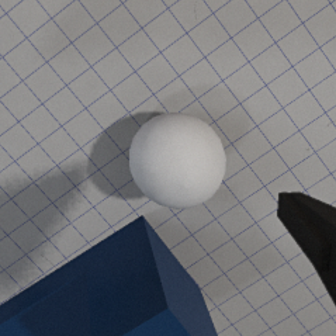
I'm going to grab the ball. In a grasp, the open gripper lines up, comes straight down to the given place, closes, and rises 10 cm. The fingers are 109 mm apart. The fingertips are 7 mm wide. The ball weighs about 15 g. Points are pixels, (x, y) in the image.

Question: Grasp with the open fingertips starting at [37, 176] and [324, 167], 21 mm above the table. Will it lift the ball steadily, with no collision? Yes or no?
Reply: Yes
